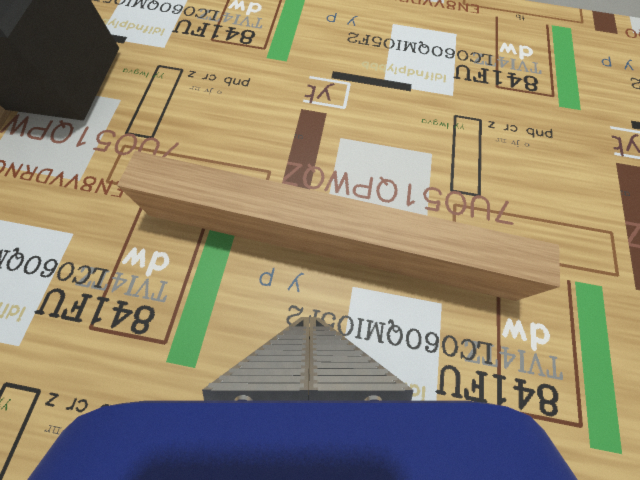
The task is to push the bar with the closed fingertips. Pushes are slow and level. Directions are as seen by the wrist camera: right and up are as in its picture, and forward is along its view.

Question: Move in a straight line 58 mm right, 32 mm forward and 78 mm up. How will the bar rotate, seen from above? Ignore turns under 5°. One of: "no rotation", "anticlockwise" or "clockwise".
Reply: anticlockwise
